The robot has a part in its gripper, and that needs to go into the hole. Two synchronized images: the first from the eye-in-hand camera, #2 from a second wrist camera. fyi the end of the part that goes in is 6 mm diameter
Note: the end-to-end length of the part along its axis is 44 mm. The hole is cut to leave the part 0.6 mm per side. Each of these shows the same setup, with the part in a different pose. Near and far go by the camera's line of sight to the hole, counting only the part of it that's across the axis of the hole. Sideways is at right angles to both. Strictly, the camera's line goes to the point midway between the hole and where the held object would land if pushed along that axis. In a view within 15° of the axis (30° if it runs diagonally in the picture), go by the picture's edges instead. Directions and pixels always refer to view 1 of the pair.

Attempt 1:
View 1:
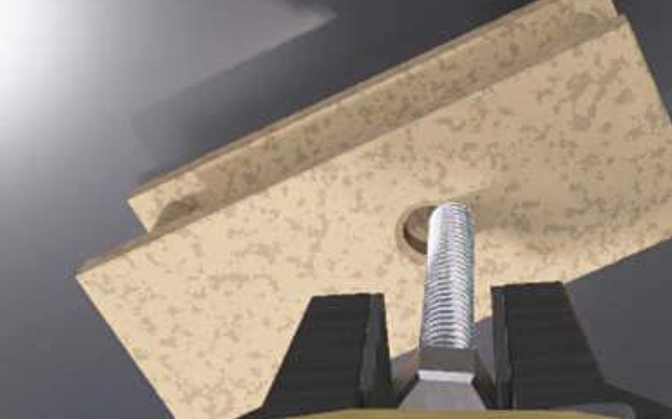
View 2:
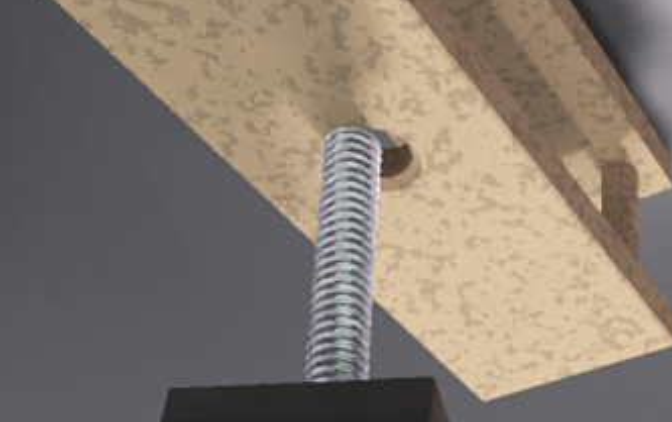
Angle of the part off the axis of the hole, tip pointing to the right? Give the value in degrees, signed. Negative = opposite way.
+1
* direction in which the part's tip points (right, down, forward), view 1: [-0.04, -0.45, 0.89]

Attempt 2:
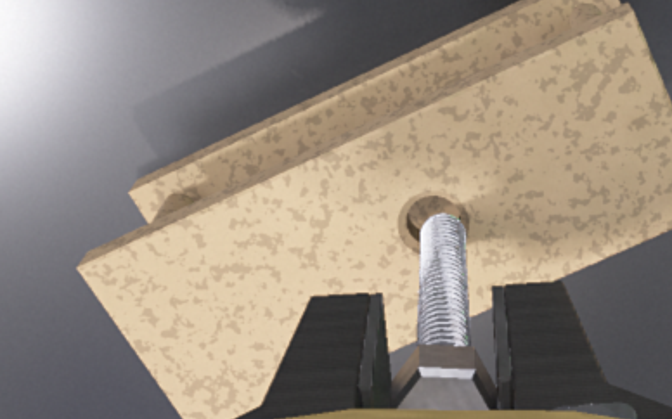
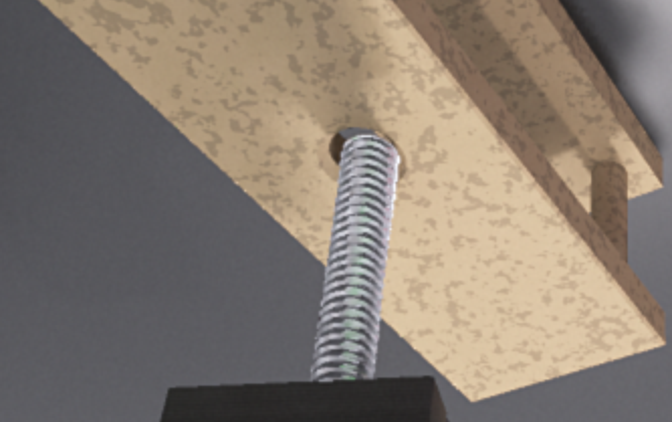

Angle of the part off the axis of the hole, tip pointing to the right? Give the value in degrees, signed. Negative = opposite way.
0
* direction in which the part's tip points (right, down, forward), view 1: [-0.07, -0.41, 0.91]

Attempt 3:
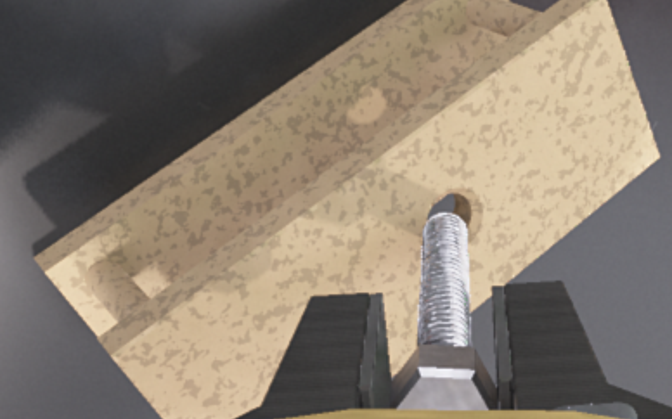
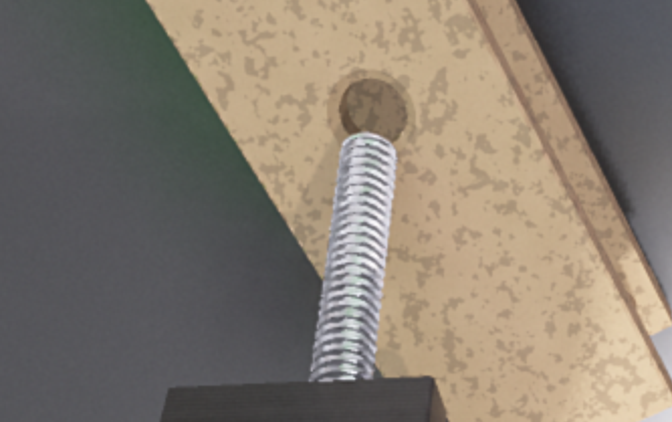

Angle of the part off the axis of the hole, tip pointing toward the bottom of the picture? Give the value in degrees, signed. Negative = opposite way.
-20
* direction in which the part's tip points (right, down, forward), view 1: [-0.07, -0.41, 0.91]
